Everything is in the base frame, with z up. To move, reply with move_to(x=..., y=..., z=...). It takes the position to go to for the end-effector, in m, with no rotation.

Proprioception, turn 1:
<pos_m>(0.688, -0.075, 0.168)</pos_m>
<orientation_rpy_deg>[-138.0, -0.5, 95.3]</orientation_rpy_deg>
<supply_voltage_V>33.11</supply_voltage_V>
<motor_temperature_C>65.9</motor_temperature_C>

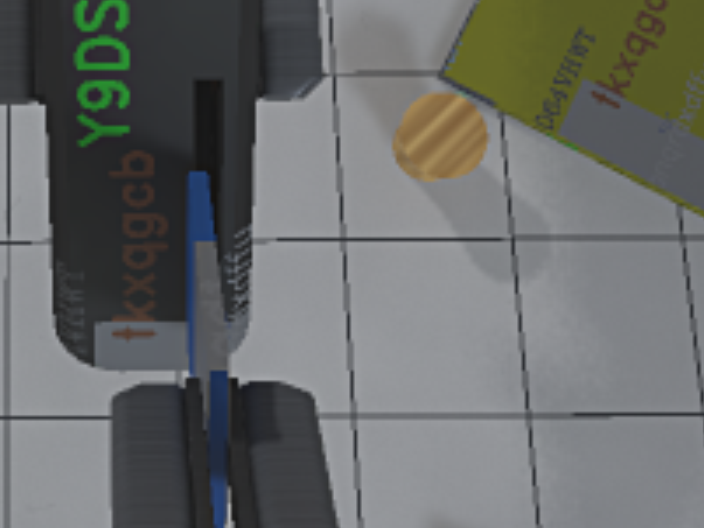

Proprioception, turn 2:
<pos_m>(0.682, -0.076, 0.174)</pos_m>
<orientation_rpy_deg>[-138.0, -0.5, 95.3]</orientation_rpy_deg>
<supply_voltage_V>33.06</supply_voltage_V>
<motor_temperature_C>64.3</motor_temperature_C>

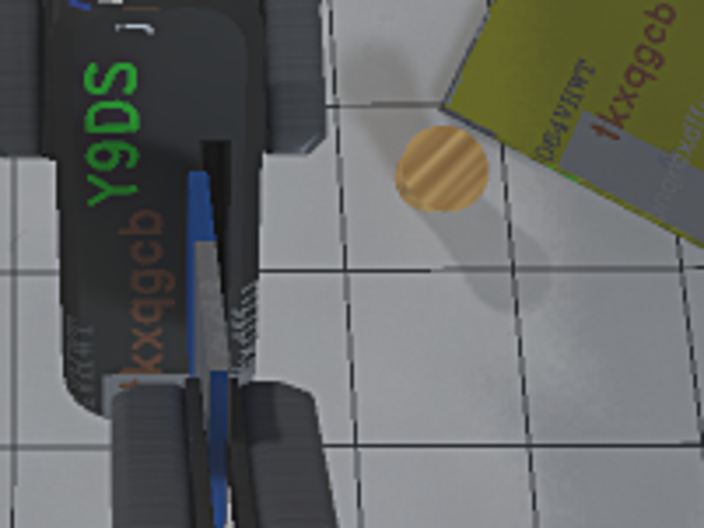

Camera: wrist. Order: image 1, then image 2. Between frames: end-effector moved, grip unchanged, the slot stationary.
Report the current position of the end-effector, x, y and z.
(0.682, -0.076, 0.174)
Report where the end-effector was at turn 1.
(0.688, -0.075, 0.168)
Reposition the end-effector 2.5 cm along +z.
move_to(x=0.682, y=-0.076, z=0.199)
